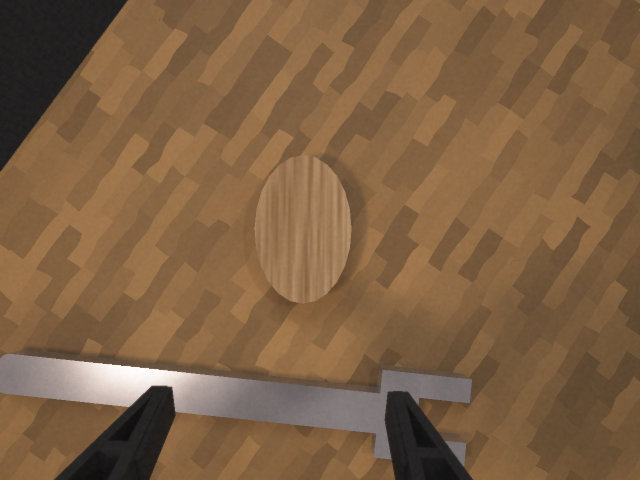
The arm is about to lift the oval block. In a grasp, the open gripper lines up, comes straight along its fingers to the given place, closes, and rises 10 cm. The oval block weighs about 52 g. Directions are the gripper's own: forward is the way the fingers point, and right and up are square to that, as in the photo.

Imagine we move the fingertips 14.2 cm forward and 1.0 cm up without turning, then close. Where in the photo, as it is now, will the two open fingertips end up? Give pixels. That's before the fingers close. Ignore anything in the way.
(245, 220) and (355, 223)

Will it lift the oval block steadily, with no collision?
Yes

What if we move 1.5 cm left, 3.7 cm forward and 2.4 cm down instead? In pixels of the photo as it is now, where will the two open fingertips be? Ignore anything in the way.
(170, 382) and (332, 386)

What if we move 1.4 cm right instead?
(218, 401) and (429, 406)

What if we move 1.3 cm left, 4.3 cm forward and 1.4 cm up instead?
(171, 294) and (341, 298)

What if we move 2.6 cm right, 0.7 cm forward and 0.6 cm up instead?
(258, 372) and (462, 377)

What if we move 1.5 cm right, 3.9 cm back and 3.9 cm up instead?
(172, 384) and (502, 392)

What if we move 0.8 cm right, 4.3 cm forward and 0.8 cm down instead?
(226, 341) and (388, 345)
